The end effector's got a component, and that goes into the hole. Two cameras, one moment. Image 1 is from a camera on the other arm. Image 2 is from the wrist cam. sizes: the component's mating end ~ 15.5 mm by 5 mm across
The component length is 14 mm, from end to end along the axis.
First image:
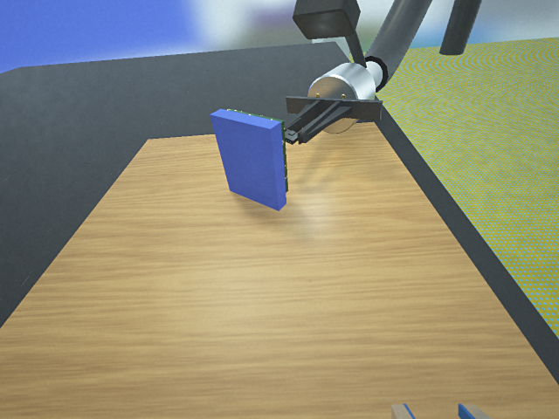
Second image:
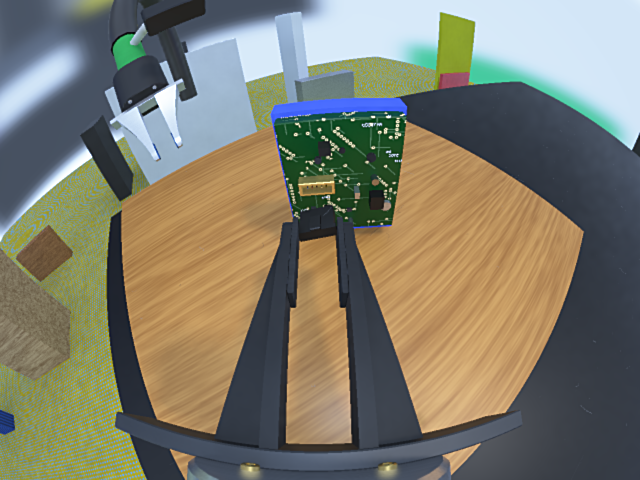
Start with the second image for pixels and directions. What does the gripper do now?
Roll the component 10.9° clockwise, as seen from its rear end. Shift the component 2.0 mm away from the camera. Then slide it straight in.
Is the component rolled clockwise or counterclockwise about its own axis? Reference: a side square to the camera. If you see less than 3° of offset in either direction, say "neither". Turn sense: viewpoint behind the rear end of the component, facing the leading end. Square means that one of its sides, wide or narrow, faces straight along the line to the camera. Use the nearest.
Counterclockwise
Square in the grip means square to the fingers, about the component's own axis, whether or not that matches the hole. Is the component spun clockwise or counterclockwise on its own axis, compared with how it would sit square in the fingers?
Counterclockwise
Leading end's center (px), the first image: (286, 140)
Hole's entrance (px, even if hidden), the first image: (276, 150)
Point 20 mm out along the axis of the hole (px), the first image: (287, 141)
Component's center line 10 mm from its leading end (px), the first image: (291, 136)
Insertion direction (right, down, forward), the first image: [-0.57, 0.59, -0.58]
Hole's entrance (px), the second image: (316, 189)
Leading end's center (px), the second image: (317, 211)
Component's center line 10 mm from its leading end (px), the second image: (317, 227)
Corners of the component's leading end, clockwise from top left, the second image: (300, 211), (332, 204), (334, 211), (303, 218)
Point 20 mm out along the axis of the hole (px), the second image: (316, 215)
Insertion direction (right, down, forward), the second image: [-0.01, -0.76, 0.65]
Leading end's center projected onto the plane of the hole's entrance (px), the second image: (317, 186)
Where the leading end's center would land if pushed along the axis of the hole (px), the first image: (275, 148)
